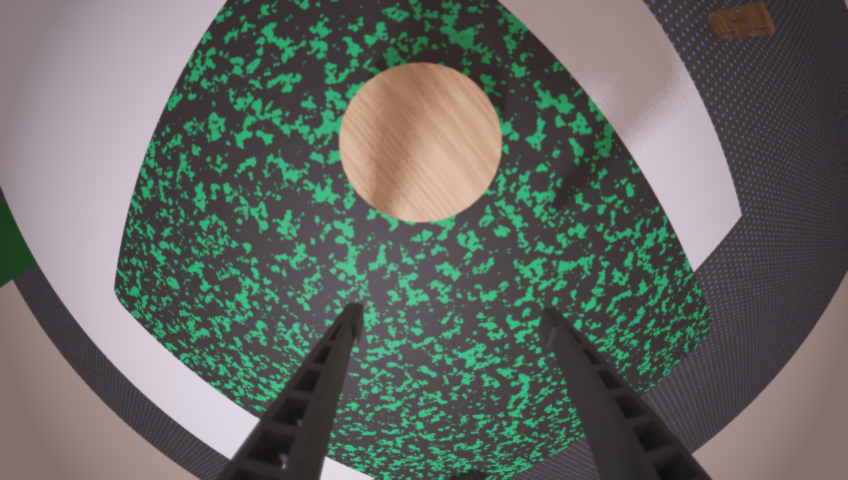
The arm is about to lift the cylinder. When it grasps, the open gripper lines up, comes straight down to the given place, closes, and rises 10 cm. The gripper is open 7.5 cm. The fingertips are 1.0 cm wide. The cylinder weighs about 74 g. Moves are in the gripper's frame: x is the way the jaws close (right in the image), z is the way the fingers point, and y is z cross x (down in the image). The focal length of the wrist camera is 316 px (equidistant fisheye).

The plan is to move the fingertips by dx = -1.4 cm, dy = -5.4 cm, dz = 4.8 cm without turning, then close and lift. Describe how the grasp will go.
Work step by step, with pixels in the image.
Open fingertips: (350, 163) and (501, 169)
Their height above the table: 1.1 cm
Way in: clear.
The fingers overlap it by 2.3 cm from their tips.
Width at the pads: 6.6 cm
Once gripped, the pads press on it about 15° from head-on.
Weight: about 74 g
Center of mass: (420, 141), 1.2 cm horizontally from the middle of where it's gripped
The pads can hold that.
Answer: It's held firmly, and lifts cleanly.
